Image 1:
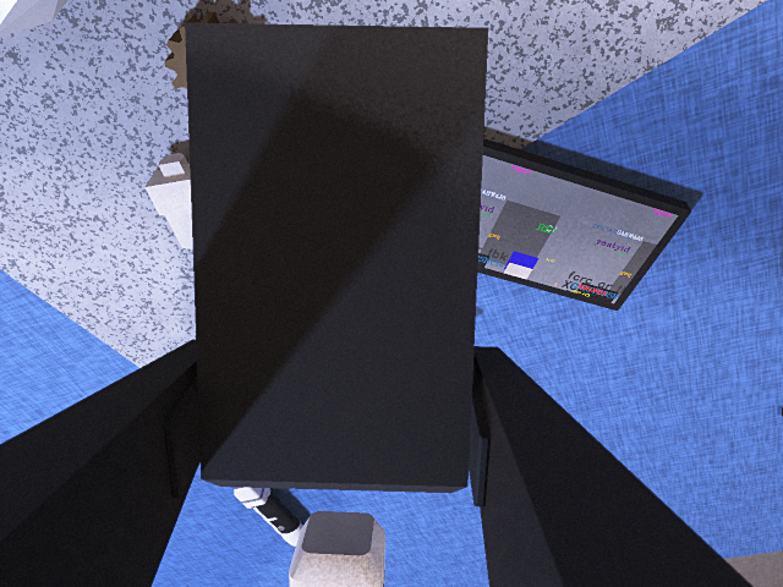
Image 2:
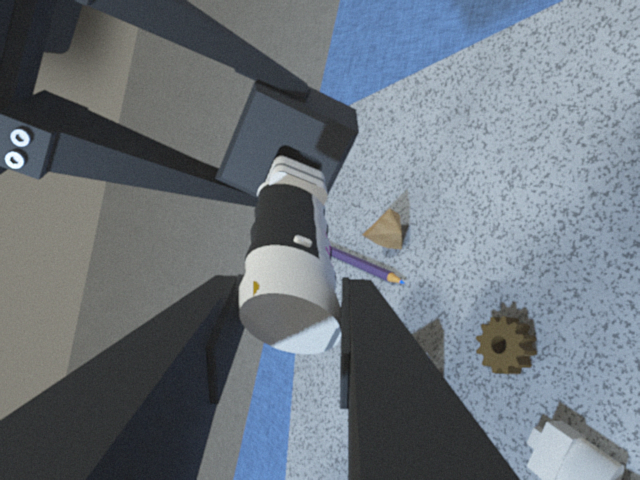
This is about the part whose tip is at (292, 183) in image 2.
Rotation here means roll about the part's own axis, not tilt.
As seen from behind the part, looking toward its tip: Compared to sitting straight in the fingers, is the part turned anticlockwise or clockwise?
Clockwise
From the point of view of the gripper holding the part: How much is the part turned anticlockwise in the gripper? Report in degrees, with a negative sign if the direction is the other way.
-23
